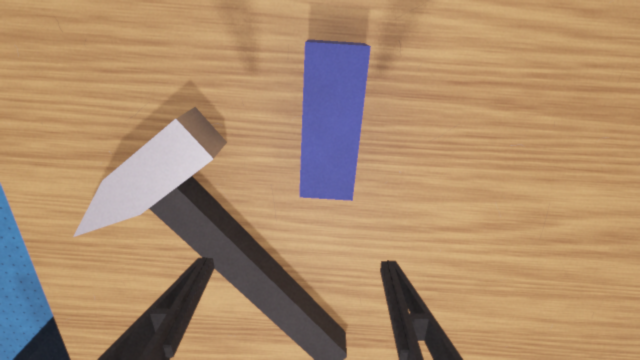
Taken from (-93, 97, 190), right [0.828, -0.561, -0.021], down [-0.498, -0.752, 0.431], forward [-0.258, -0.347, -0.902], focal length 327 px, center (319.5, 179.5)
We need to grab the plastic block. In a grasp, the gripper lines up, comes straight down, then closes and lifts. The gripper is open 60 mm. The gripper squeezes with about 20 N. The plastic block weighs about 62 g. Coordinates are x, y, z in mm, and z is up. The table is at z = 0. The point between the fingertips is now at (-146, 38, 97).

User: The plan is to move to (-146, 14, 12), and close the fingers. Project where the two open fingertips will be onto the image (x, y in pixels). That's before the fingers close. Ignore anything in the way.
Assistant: (281, 198) and (378, 199)

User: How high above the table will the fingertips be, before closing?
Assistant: 12 mm

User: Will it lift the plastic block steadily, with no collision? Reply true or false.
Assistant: false

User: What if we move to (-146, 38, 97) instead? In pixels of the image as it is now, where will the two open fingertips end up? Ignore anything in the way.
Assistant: (213, 262) and (379, 265)

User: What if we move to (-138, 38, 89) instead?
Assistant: (236, 240) and (395, 242)
